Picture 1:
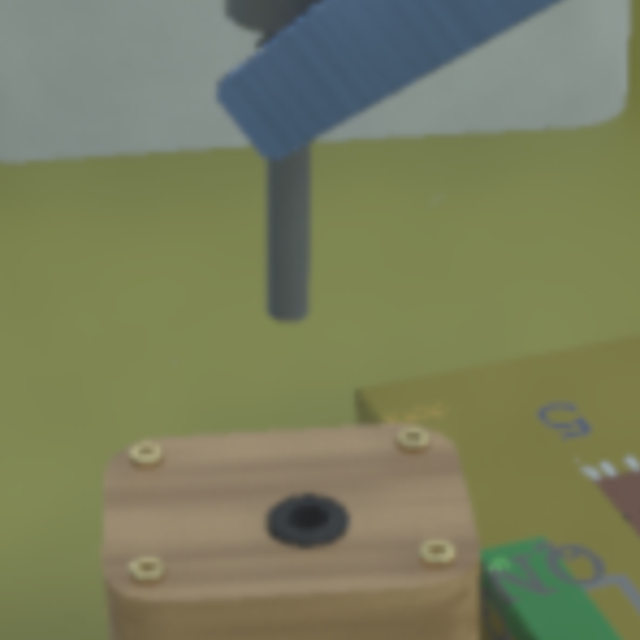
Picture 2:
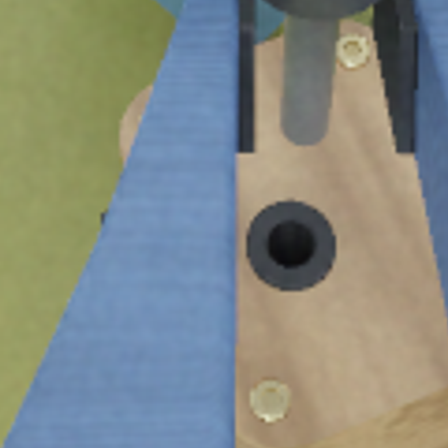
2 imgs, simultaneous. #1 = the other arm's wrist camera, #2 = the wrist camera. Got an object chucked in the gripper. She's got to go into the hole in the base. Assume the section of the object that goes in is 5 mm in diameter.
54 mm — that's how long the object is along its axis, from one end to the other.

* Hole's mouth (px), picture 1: (307, 515)
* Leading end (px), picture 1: (288, 314)
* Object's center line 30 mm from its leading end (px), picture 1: (288, 74)
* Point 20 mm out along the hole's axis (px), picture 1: (302, 373)
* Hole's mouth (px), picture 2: (291, 242)
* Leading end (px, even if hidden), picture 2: (304, 124)
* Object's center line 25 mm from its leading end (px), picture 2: (313, 12)
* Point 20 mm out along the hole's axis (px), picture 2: (295, 170)
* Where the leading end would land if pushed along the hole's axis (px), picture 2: (297, 226)
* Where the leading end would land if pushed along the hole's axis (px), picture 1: (295, 509)
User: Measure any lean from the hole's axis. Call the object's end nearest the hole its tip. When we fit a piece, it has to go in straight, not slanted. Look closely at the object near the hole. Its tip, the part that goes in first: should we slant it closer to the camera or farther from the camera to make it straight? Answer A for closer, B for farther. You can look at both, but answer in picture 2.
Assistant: A
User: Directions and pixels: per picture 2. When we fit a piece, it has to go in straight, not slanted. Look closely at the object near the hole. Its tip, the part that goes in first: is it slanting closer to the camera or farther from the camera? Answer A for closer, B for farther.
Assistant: B
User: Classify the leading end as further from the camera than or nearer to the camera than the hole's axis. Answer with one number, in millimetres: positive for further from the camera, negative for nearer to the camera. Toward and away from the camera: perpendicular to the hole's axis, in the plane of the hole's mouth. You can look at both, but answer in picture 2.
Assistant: +1.9
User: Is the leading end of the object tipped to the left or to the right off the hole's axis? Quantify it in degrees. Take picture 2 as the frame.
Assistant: 0°
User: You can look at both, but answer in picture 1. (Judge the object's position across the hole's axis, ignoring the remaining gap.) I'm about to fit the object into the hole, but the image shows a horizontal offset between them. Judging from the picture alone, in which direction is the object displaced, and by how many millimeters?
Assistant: Left, 1.5 mm.
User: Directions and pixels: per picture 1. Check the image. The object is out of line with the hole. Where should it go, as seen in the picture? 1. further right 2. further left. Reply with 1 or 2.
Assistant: 1
